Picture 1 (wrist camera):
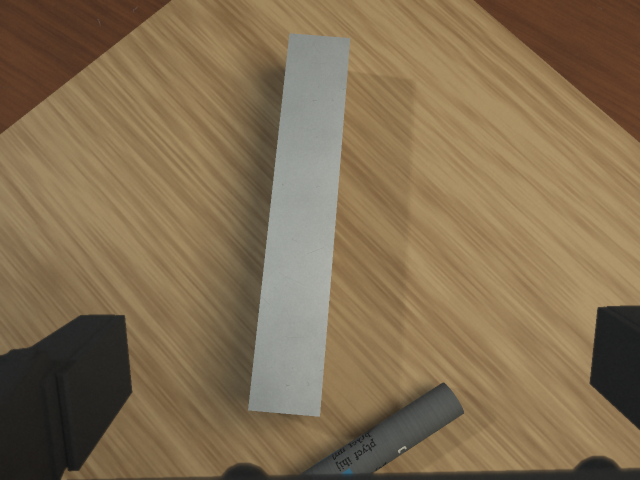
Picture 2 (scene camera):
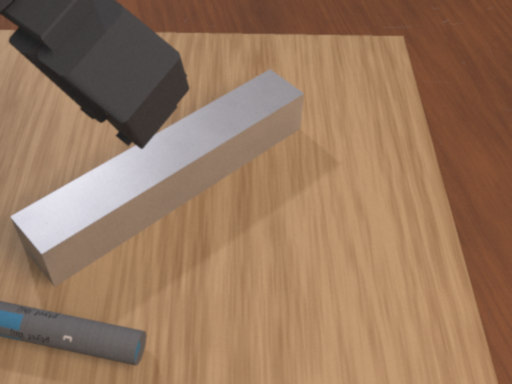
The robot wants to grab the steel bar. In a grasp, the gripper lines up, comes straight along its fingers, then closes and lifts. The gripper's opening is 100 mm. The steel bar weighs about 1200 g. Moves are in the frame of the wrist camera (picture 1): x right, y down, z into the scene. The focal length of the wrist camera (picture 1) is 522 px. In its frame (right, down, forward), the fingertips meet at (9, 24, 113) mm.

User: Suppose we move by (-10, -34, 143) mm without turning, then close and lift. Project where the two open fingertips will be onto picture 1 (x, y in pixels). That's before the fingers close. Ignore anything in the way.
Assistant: (216, 220) and (420, 217)

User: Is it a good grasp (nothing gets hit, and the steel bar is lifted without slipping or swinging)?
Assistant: Yes

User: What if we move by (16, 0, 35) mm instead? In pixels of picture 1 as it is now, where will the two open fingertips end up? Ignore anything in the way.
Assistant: (230, 326) and (583, 320)

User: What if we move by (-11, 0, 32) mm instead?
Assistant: (133, 328) and (493, 322)

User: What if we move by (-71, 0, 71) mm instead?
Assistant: (1, 309) and (287, 305)
